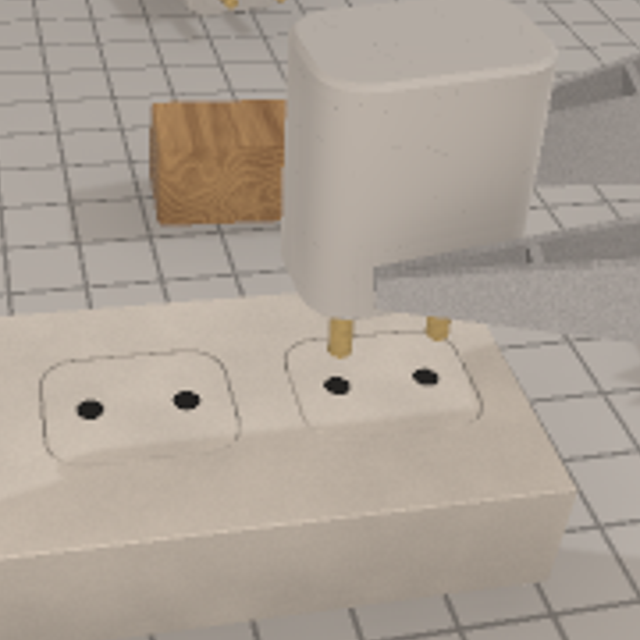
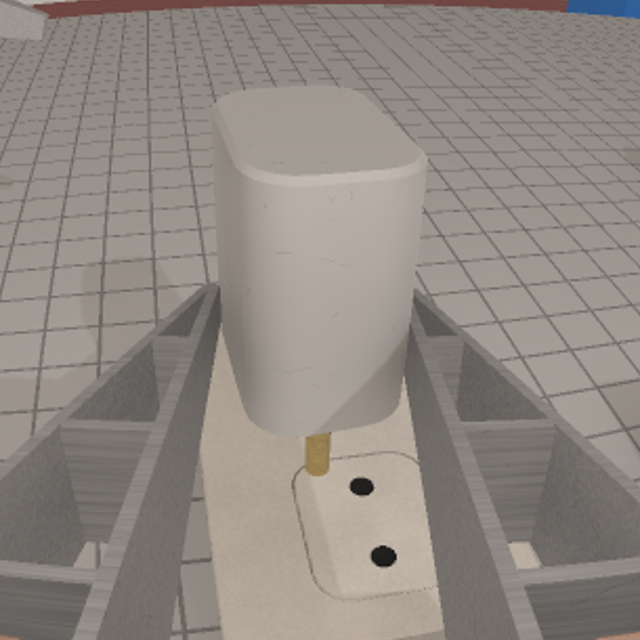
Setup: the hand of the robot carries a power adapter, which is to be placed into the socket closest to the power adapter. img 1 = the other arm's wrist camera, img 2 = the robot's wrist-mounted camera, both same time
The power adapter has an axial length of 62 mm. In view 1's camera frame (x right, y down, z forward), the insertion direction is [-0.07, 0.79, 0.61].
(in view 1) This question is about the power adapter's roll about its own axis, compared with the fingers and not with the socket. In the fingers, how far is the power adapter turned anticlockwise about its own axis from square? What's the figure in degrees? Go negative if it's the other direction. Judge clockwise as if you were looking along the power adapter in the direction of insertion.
15
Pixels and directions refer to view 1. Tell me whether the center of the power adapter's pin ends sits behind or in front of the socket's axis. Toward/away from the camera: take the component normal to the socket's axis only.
in front
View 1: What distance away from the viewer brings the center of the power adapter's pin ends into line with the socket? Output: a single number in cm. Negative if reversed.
1.55
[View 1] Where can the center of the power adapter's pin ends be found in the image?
(388,343)
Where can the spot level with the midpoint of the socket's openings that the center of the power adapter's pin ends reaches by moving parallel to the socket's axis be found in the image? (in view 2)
(300,507)
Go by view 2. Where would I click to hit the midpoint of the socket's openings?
(372,520)
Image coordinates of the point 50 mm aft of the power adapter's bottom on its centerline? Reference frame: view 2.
(309,195)
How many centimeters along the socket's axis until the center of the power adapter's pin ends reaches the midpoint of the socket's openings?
2.30 cm
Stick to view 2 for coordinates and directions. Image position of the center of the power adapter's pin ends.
(303,434)
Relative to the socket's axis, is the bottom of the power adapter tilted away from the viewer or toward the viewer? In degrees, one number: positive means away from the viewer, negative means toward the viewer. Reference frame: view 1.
1
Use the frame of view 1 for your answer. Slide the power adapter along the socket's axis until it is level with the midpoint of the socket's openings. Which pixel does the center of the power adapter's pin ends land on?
(373,433)
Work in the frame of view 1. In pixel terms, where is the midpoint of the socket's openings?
(382,381)
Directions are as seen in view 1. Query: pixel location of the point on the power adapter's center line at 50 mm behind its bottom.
(415,104)
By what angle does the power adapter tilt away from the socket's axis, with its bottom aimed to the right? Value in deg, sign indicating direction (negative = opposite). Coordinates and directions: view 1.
2
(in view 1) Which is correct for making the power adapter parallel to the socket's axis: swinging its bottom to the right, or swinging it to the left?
left
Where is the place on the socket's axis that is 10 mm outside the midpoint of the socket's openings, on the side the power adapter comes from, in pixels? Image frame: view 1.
(388,344)
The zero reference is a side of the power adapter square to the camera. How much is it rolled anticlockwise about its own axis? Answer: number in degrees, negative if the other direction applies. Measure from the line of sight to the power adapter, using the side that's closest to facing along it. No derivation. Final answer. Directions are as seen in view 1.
25
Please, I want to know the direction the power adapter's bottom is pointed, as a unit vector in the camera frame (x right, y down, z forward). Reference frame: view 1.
[-0.02, 0.78, 0.62]
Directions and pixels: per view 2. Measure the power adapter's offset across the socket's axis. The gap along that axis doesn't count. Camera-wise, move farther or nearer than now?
Nearer
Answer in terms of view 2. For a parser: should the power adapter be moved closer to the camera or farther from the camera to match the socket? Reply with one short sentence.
It should be moved closer to the camera.
